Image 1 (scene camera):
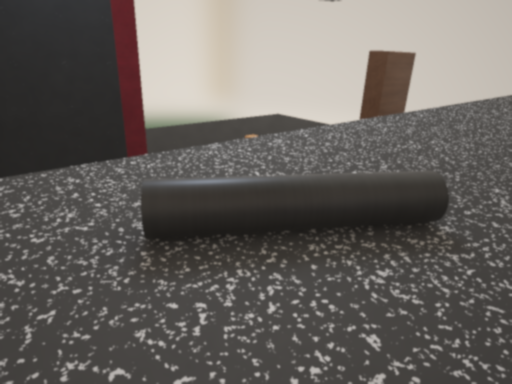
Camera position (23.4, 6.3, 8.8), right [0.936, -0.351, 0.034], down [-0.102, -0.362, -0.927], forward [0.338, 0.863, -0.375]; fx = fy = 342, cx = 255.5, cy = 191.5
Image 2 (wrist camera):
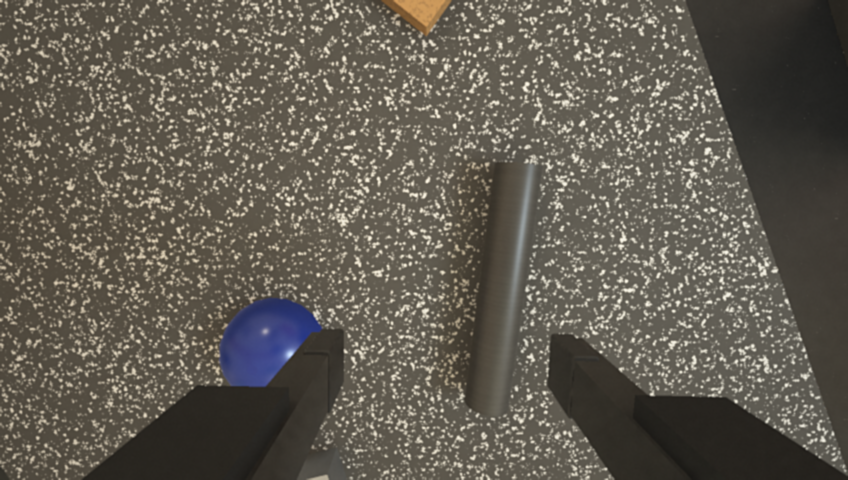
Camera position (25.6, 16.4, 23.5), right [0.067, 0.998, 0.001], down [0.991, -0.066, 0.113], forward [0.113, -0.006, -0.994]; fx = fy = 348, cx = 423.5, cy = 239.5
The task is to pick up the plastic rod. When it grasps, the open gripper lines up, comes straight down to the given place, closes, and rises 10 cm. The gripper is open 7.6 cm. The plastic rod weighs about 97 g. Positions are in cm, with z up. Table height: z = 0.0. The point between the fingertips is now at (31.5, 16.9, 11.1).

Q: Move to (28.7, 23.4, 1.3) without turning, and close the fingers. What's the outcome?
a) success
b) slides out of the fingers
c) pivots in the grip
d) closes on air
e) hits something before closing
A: a
